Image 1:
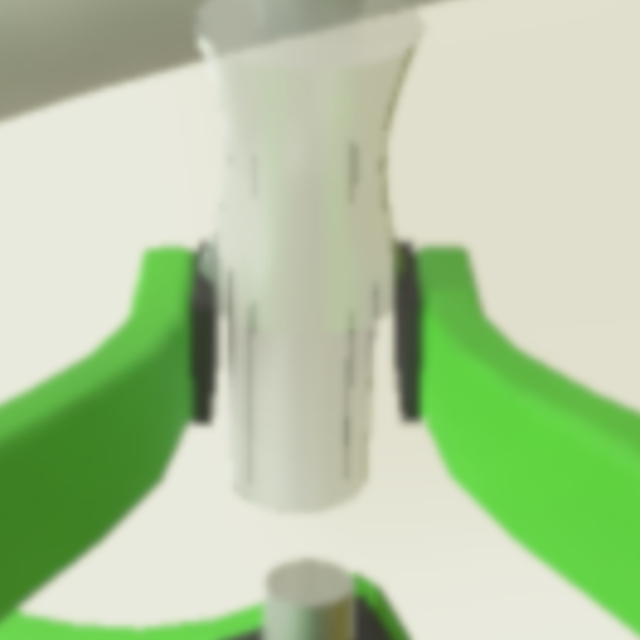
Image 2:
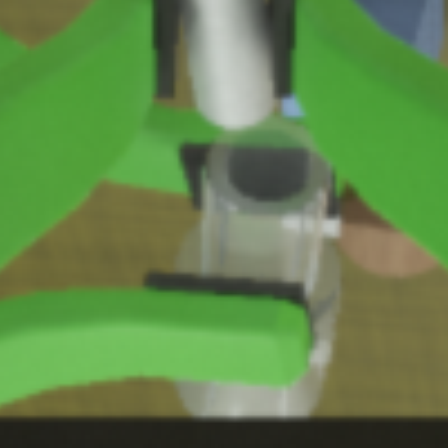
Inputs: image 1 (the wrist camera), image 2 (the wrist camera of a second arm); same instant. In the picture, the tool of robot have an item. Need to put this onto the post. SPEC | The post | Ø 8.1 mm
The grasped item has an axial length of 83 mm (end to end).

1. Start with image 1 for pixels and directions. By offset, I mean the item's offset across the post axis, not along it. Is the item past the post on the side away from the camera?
Yes
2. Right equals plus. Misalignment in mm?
-1.0 mm
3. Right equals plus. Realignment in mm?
1.0 mm
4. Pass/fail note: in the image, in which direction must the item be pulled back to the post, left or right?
Right
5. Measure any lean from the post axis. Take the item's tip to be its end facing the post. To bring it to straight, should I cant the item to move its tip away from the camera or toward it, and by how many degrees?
Tip toward the camera, 8°
